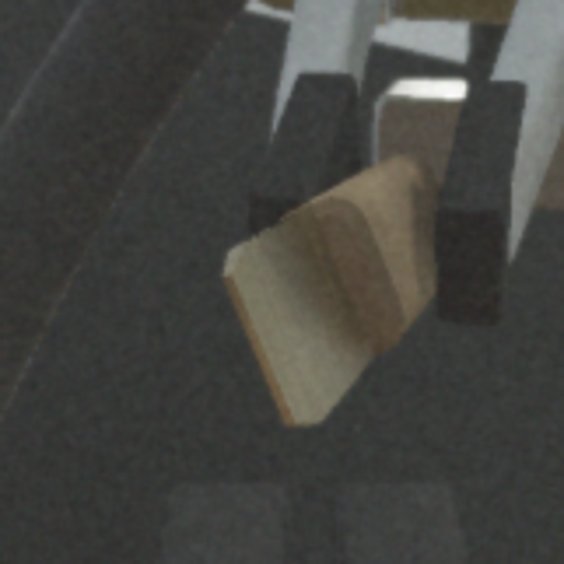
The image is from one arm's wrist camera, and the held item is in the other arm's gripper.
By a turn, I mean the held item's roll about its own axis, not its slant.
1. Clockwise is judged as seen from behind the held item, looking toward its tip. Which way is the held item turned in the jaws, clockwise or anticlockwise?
Clockwise

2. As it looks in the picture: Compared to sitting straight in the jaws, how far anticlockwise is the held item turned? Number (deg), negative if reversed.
25.6

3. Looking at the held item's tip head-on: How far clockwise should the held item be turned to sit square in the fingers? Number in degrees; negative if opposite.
25.6

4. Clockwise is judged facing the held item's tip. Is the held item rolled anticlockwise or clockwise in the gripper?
Anticlockwise

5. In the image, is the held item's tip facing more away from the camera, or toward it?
Toward
